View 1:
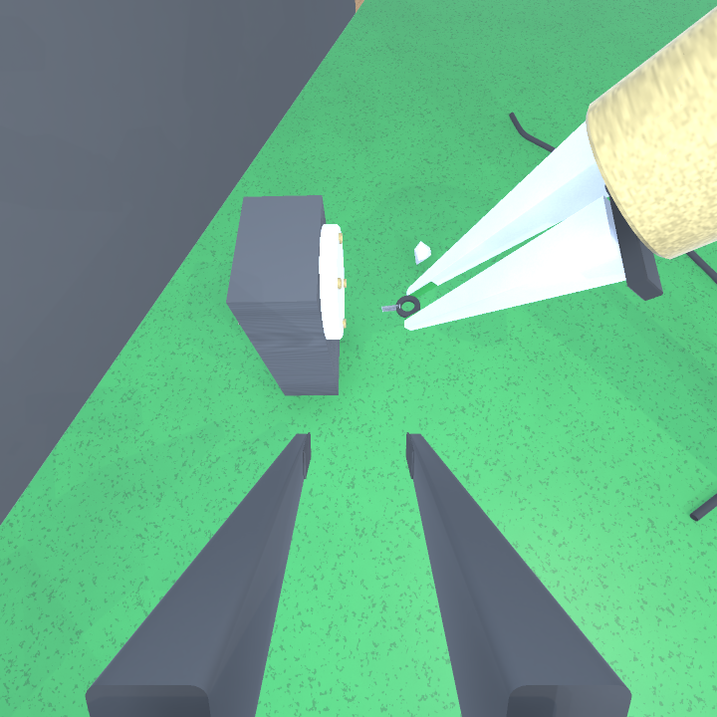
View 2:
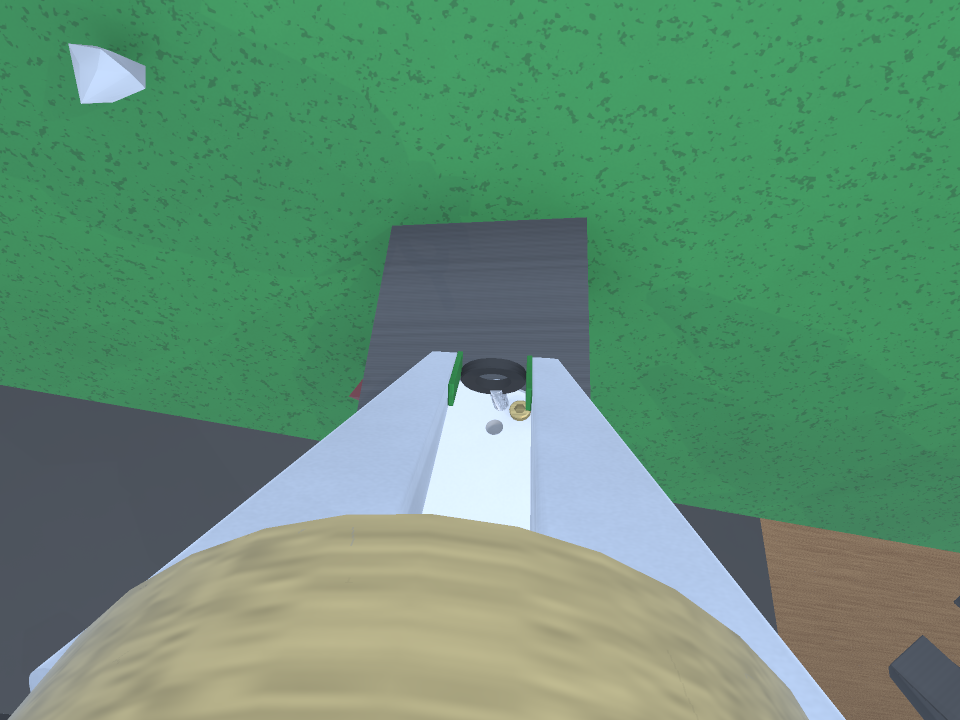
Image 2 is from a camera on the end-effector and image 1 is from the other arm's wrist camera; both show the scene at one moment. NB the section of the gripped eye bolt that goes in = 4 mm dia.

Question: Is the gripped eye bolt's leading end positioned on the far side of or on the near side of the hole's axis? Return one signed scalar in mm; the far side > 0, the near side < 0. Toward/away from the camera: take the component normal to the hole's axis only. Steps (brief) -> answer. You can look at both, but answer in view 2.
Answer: View 2: tip at (501, 404), hole at (494, 427)
View 1: tip at (382, 309), hole at (342, 310)
Let g be the gap along the axis, d the offset away from view 2's camera, and s the offset to the right in view 2
s ≈ 3.1 mm
In view 2 it looks 5.3 mm out along the axis: 0.52 g + 0.85 d - 0.01 s = 5.3
In view 1 it looks 25.4 mm out along the axis: 1.0 g + 0.06 d - 0.02 s = 25.4
Solving: g = 26.0 mm, d = -9.7 mm
So: -9.7
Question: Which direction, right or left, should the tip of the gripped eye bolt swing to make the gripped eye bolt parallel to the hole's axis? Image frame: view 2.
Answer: Left
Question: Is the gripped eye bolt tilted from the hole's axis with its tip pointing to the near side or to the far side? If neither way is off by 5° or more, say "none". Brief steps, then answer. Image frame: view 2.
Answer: If it were straight, the gripped eye bolt would be seen about 33° from end-on
It's seen about 24° from end-on
Its rear end leans 33 - 24 = 9° to the near side, so its tip points to the far side
So: Far side
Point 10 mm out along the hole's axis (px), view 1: (357, 309)
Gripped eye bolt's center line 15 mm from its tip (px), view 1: (405, 306)
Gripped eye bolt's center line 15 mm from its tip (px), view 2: (494, 379)
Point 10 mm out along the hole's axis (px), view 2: (490, 408)
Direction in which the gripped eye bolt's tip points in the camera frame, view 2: [0.14, 0.45, 0.88]
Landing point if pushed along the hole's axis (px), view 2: (510, 454)
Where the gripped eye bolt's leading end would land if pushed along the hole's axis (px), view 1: (341, 309)
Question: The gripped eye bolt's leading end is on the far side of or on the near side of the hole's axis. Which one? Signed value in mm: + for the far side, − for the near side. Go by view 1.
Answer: -10.3
